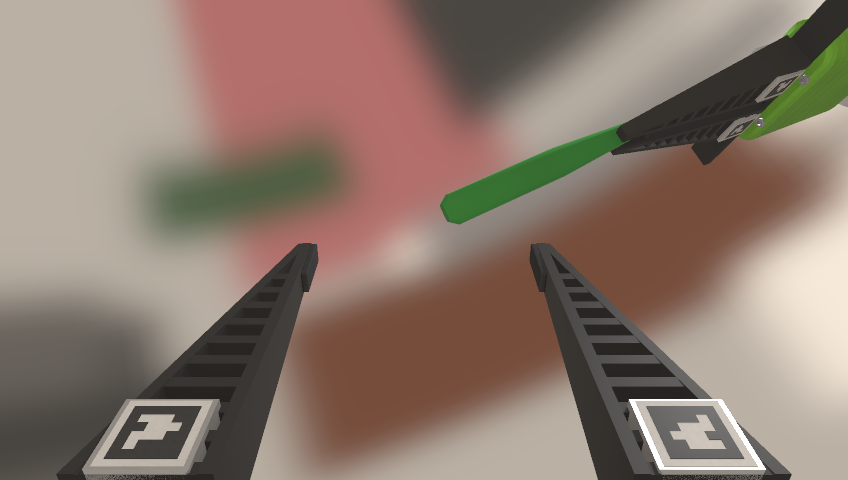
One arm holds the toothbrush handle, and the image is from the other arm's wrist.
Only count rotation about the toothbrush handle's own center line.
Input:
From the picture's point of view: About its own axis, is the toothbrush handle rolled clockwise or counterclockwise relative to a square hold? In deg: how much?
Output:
Clockwise, 18 degrees
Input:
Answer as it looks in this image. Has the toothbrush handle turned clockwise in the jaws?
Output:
Yes
